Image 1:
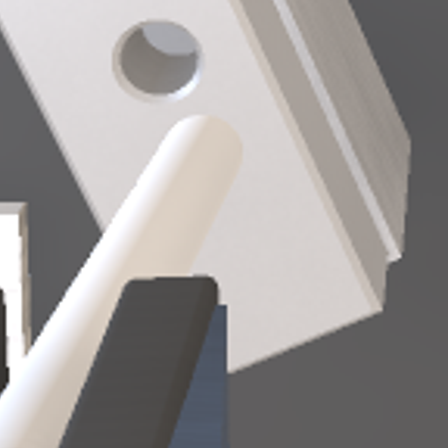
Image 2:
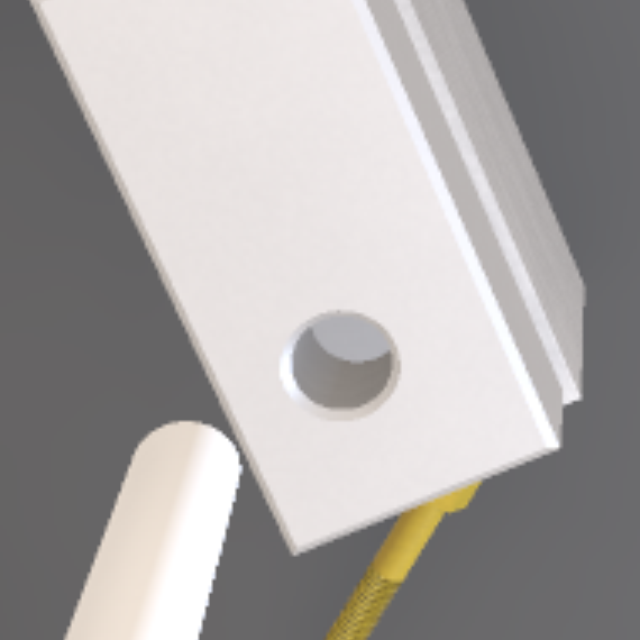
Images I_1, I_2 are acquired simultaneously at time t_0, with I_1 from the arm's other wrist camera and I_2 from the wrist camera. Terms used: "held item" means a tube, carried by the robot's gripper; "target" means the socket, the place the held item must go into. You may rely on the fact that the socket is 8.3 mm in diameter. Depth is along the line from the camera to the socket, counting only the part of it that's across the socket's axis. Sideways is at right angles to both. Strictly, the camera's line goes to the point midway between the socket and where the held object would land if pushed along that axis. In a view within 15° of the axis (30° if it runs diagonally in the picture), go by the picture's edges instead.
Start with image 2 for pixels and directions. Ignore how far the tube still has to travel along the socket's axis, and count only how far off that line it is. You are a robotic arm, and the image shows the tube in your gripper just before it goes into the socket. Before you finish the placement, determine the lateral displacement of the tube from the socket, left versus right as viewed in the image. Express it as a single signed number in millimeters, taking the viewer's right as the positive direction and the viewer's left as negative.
-7.8 mm
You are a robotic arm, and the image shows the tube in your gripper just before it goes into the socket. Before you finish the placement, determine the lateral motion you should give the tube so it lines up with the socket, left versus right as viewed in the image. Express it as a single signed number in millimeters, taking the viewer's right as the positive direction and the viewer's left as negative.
+7.8 mm
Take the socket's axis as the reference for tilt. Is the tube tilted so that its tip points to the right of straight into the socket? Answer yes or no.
no
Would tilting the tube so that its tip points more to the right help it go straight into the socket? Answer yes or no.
yes
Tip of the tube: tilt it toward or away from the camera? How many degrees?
Away, 1.9°
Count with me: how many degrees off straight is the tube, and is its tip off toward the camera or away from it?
1.9 degrees, toward the camera.
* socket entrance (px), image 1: [157, 62]
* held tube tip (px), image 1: [203, 152]
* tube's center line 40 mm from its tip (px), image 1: [70, 388]
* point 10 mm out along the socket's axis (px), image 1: [138, 101]
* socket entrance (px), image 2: [340, 366]
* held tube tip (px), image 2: [185, 469]
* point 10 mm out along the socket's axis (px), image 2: [324, 414]
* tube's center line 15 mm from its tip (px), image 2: [151, 579]
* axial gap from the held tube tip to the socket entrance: 20.9 mm
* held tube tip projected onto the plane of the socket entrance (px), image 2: [238, 362]
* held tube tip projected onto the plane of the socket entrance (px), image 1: [236, 64]
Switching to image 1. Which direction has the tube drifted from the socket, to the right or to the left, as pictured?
It has drifted to the right.
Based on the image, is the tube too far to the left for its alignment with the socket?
No
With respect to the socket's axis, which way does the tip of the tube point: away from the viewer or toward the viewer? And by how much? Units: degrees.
away, 1.9°
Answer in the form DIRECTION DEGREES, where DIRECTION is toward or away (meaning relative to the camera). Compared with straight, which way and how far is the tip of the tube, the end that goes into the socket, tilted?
away 1.9
